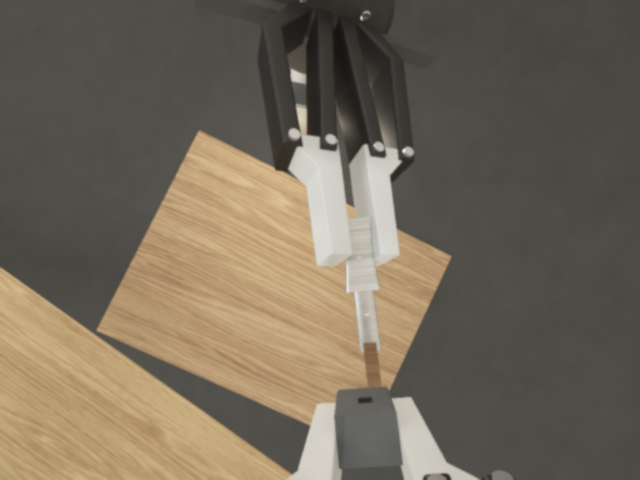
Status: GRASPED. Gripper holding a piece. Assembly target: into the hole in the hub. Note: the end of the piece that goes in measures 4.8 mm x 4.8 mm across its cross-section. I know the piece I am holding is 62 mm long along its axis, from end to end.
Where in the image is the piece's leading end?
[374, 385]

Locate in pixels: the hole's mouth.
[365, 400]

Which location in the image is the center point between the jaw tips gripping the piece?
[357, 260]

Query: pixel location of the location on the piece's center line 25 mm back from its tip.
[366, 314]

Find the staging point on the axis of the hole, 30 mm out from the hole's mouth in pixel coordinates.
[355, 315]

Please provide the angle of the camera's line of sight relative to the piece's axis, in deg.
76.0

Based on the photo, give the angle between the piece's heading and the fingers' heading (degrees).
6.6

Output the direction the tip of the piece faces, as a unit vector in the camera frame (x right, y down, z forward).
[0.09, 0.97, -0.22]

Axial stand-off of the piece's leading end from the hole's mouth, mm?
5 mm

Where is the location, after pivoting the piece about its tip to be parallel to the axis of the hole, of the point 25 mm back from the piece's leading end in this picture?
[366, 314]

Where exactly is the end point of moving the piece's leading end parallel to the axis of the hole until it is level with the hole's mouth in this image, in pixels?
[376, 400]

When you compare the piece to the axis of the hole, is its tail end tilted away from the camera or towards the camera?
Away

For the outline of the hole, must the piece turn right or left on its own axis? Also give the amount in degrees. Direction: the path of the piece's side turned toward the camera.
Unclear from this view: probably between 23.0 deg left and 12.0 deg right. A closer look or another angle would help.

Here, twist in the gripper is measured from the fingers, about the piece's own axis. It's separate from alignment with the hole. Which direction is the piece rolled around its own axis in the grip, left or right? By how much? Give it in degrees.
Hard to tell from this view: somewhere between 34.0 deg left and 1.0 deg right. I'd look again from closer, or from another side.

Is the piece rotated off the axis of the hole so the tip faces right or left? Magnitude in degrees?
0.1 deg right

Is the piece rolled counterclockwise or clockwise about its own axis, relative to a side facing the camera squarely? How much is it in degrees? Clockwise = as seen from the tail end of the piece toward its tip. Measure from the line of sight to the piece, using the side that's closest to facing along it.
Hard to tell from this view: probably between 27.0 deg clockwise and 8.0 deg counterclockwise. A closer look or another angle would help.
